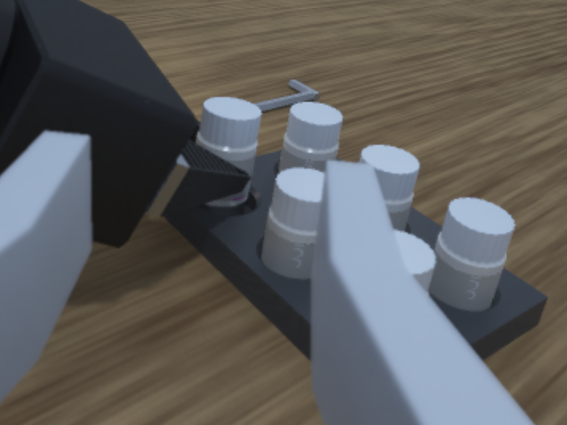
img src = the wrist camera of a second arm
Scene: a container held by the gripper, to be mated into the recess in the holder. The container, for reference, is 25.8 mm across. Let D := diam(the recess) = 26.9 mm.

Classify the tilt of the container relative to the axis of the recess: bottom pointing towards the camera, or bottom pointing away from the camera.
Towards
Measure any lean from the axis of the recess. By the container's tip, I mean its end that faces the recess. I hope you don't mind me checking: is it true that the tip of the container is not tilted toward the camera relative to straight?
No
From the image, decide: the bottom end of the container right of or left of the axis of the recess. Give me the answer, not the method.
Left
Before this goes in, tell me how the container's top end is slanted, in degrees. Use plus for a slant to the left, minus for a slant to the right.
-1.9°
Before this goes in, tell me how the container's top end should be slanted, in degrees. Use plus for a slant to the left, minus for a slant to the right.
+1.9°
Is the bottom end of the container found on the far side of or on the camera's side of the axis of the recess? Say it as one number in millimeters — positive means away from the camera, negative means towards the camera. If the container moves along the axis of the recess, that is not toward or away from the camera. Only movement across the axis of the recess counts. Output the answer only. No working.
-1.6
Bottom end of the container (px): [217, 195]
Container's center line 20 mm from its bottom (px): [224, 153]
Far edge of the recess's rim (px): [228, 180]
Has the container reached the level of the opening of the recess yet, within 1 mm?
Yes
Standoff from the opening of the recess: 0.9 mm
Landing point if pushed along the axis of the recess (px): [217, 196]
